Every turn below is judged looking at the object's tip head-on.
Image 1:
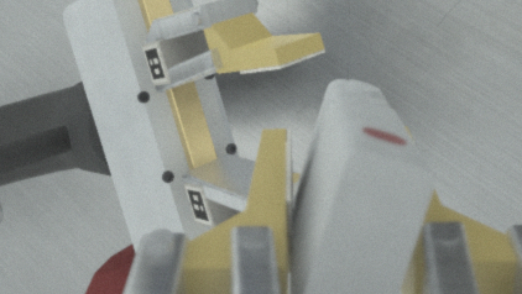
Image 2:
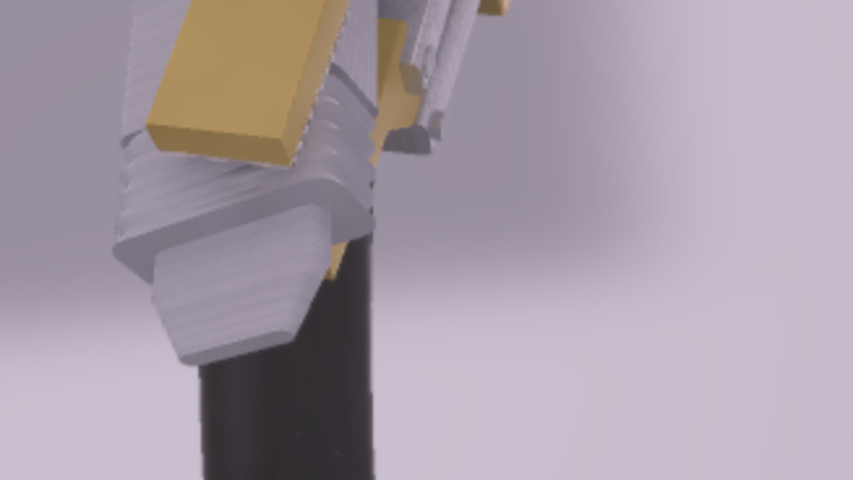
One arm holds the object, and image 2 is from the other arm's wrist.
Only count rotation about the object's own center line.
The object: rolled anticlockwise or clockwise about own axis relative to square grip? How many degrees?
anticlockwise, 18 degrees
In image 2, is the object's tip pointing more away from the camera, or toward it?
toward
